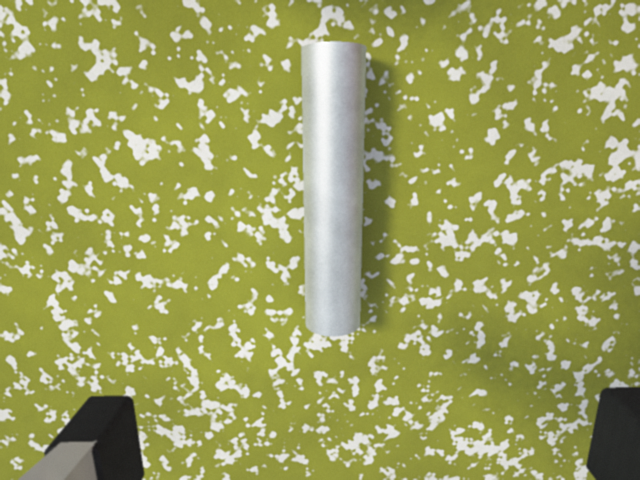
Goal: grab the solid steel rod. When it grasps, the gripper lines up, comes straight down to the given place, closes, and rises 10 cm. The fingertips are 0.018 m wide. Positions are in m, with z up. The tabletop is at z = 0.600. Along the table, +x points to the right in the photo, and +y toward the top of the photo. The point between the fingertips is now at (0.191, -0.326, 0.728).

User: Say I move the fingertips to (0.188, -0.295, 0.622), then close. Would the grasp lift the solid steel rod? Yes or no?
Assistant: No

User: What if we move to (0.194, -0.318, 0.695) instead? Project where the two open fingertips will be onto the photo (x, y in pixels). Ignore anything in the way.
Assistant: (197, 328) and (533, 323)
